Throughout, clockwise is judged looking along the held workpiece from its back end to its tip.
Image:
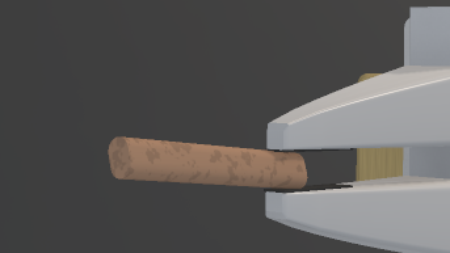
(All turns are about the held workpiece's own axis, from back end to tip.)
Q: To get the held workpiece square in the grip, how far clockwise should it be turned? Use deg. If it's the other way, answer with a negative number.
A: -20
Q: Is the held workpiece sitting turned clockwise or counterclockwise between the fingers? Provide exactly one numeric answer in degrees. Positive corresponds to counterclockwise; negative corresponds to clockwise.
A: -20
